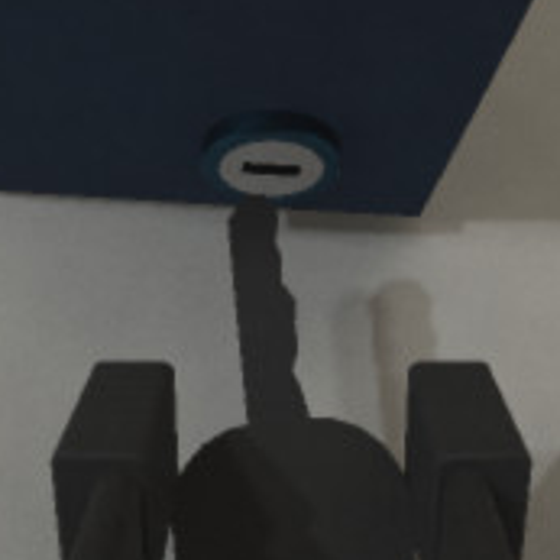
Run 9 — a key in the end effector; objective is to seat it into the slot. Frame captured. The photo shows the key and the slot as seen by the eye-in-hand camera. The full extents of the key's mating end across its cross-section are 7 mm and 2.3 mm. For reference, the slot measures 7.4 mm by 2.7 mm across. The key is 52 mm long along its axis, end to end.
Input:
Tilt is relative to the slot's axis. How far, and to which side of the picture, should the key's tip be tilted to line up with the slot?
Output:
5° to the right
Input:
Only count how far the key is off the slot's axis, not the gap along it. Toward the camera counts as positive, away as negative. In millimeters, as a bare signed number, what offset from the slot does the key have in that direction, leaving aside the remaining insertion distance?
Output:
5.9
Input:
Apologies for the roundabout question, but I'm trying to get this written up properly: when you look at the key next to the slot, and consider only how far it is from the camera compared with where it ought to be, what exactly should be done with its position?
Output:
Move it farther from the camera
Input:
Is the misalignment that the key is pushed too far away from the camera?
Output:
No
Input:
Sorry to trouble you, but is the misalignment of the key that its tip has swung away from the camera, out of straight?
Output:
No
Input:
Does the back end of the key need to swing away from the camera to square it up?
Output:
No
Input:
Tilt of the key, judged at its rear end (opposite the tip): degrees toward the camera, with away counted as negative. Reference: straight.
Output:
-4°
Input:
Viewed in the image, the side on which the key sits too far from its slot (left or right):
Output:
Left
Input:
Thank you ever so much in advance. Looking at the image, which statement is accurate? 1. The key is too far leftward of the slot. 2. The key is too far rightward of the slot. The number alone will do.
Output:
1
